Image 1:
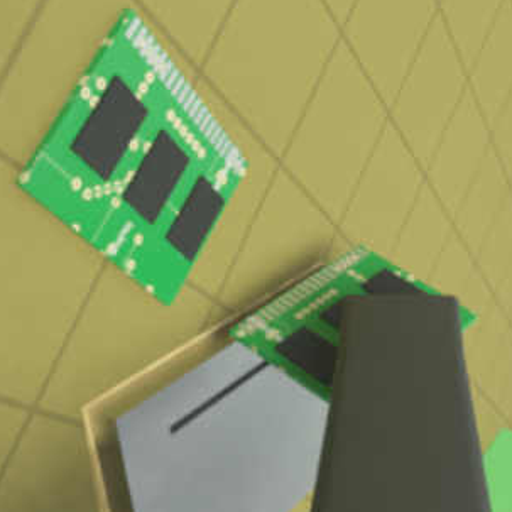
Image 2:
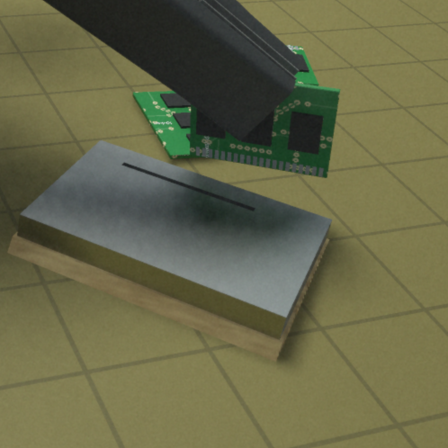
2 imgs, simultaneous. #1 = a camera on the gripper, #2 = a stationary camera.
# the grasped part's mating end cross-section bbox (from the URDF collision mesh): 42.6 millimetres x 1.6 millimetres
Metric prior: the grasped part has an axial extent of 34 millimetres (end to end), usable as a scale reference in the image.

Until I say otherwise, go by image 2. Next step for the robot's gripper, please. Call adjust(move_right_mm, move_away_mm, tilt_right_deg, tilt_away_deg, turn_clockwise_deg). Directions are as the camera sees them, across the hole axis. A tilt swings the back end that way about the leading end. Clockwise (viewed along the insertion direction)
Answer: adjust(-19.3, -14.0, 8, 15, 7)
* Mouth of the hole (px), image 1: (239, 381)
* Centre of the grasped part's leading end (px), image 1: (299, 286)
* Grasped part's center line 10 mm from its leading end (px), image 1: (334, 308)
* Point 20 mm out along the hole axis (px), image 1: (315, 406)
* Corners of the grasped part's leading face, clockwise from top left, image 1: (230, 329), (359, 243), (358, 249), (229, 334)
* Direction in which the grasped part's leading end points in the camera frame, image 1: [-0.79, -0.52, 0.32]
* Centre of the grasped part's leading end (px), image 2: (257, 164)
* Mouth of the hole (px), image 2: (186, 186)
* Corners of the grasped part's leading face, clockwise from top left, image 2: (191, 151), (326, 175), (326, 178), (190, 155)
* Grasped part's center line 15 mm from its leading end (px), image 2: (260, 128)
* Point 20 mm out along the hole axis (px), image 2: (199, 128)
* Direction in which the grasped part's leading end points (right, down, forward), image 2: [0.08, 0.76, 0.64]
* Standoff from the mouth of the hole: 5 mm
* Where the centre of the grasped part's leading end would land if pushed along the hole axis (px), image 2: (253, 179)
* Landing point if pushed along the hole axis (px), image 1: (278, 281)
